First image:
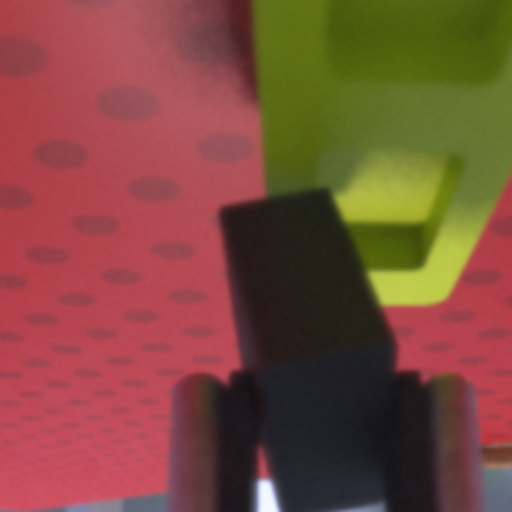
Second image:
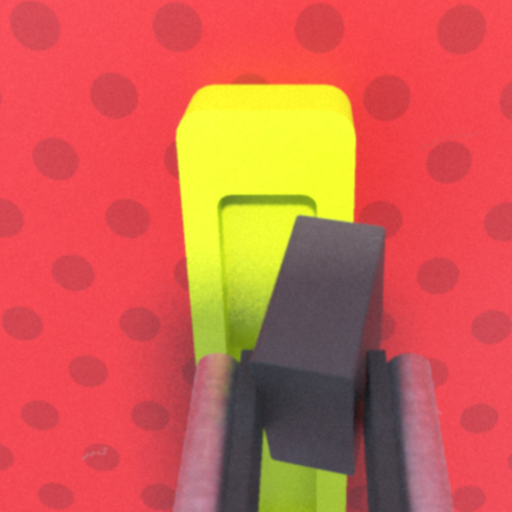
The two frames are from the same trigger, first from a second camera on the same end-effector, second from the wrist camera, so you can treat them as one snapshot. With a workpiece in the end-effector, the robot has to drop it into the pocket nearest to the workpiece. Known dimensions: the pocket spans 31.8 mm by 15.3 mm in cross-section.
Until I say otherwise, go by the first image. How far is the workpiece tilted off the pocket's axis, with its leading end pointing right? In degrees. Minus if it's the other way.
-14

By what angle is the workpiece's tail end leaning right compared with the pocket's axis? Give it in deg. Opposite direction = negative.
14

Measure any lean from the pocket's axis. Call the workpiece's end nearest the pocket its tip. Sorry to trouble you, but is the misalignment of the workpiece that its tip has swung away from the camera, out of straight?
Yes

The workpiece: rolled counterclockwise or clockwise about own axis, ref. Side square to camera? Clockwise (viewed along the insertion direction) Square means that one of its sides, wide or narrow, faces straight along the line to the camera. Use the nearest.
clockwise

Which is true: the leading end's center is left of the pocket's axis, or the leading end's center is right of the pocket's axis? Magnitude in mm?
left, 11.6 mm

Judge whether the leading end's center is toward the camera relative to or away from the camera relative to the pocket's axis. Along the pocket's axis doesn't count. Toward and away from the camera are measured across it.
away

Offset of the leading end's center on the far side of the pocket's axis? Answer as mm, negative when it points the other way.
4.0

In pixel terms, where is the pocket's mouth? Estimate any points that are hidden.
(379, 219)

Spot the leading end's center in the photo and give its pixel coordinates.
(282, 290)

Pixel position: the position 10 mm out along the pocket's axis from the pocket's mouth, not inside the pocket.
(382, 298)

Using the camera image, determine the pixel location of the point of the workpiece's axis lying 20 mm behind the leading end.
(324, 422)

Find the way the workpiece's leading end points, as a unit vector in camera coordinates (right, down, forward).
[-0.23, -0.81, 0.54]

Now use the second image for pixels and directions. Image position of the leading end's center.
(342, 282)

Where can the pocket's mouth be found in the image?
(269, 285)

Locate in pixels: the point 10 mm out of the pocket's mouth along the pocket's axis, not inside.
(266, 319)

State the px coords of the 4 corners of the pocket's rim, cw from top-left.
(216, 194), (317, 194), (316, 365), (227, 365)

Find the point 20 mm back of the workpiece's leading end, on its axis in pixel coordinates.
(312, 403)

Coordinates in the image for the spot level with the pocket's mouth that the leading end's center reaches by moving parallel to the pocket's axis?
(340, 259)

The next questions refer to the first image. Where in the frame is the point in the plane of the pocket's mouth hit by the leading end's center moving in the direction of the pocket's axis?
(282, 236)

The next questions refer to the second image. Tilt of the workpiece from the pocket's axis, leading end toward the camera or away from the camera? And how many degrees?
toward, 25°
